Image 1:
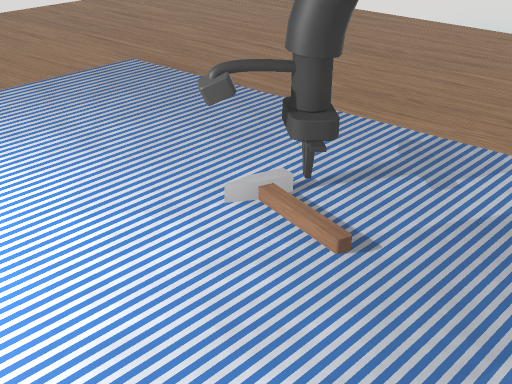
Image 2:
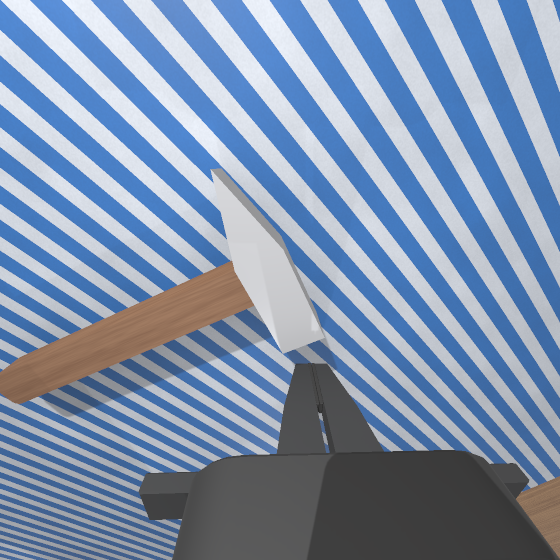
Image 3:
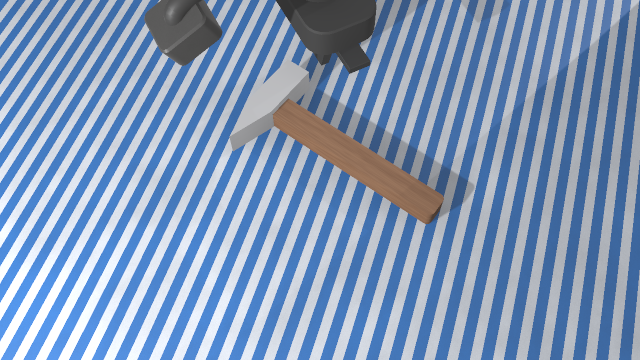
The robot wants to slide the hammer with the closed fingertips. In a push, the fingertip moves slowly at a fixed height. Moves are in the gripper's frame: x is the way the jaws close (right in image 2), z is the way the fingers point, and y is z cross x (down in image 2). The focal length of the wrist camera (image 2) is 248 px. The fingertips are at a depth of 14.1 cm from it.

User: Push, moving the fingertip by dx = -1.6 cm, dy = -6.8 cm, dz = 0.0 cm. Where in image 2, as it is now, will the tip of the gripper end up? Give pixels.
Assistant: (286, 252)

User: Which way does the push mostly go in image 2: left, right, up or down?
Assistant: up

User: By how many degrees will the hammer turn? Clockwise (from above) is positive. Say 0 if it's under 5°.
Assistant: -23

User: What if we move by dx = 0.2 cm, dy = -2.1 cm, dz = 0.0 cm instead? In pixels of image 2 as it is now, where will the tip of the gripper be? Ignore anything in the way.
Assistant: (317, 337)

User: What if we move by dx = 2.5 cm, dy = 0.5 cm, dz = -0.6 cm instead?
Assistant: (356, 381)

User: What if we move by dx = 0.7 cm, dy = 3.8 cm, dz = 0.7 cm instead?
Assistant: (314, 403)

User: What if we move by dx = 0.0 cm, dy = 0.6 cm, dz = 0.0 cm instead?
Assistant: (309, 374)
